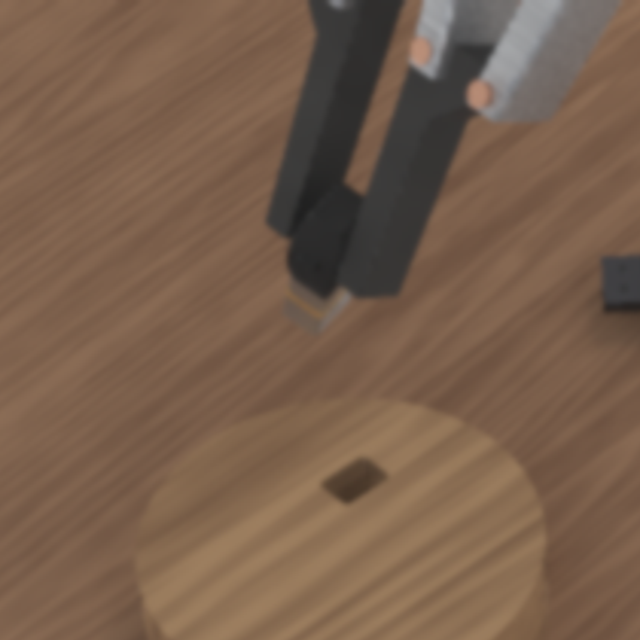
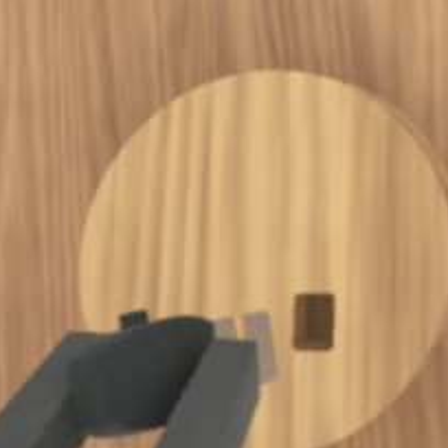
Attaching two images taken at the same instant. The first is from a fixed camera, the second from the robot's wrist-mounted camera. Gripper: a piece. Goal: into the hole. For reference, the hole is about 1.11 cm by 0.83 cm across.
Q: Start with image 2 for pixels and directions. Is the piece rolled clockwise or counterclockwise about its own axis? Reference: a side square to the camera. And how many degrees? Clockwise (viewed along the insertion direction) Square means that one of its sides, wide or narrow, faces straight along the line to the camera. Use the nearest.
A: Clockwise, 0.6°
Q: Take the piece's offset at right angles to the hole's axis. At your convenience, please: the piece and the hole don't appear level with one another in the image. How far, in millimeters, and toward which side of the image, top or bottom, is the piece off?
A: Toward the top, 3.4 mm
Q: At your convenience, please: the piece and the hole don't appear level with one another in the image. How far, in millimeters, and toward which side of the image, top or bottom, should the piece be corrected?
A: Toward the bottom, 3.4 mm
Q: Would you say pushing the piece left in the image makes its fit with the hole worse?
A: No
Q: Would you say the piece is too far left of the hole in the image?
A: No
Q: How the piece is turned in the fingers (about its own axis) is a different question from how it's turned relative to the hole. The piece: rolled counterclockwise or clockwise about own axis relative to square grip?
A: Counterclockwise
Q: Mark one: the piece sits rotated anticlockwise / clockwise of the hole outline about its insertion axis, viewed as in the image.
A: anticlockwise
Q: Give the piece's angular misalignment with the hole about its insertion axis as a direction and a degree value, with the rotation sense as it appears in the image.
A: anticlockwise 14.1 deg
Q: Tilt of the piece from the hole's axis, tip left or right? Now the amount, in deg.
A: Right, 21.0°
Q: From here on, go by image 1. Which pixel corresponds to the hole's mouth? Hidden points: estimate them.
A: [354, 480]
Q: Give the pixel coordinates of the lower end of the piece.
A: [315, 306]
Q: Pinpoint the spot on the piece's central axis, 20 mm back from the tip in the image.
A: [331, 246]
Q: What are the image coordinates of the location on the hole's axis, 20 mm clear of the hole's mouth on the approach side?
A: [346, 403]
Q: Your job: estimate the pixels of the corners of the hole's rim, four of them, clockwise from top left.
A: [317, 483], [362, 454], [391, 476], [346, 506]
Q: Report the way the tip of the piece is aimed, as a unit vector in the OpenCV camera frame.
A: [-0.15, 0.40, 0.90]
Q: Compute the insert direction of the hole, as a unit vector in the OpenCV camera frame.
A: [0.07, 0.65, 0.76]
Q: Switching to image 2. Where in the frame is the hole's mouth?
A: [313, 321]
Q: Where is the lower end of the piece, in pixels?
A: [253, 348]
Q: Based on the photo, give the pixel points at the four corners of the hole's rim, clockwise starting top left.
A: [294, 293], [335, 292], [333, 351], [292, 351]
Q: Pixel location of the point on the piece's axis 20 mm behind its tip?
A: [160, 372]
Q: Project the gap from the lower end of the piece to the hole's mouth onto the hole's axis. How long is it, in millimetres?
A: 44.8 mm
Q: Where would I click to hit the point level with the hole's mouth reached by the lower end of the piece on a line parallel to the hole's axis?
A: [323, 304]
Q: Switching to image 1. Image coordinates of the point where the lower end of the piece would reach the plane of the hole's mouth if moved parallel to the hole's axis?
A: [334, 484]
